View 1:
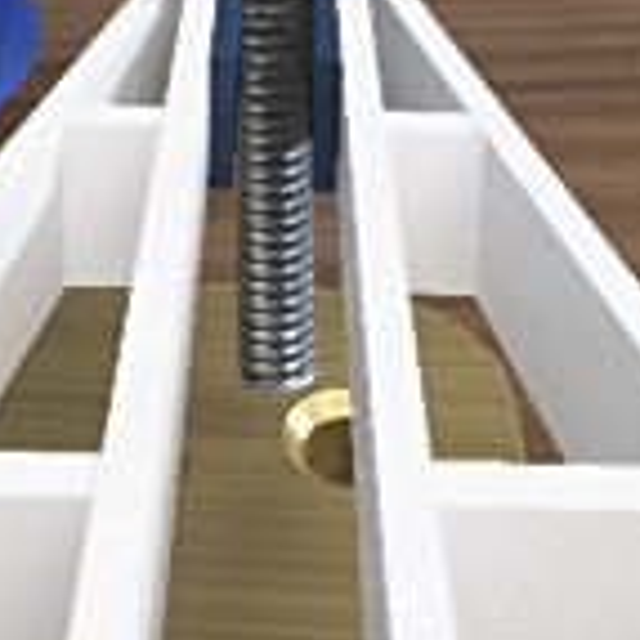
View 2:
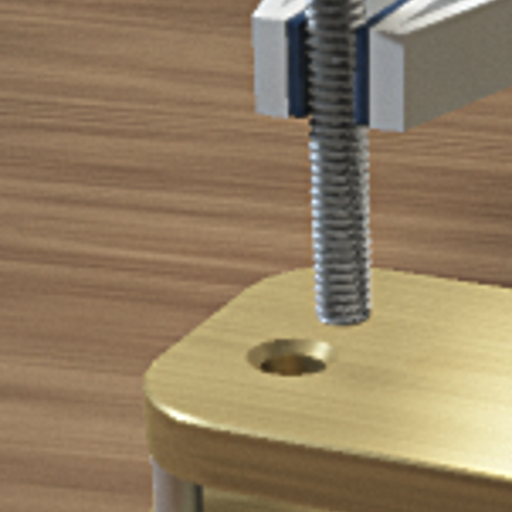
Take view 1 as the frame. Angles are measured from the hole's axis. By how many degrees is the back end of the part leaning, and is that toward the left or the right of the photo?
2°, toward the left.
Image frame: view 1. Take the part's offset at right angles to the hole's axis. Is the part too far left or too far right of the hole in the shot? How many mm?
Left, 5.5 mm
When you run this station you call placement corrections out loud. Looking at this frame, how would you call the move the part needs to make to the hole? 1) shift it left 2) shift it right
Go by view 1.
2
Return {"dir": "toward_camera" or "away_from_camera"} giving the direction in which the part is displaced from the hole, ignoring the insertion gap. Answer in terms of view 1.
{"dir": "toward_camera"}
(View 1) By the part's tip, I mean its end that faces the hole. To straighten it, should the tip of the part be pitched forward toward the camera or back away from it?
The tip should be pitched back away from the camera.
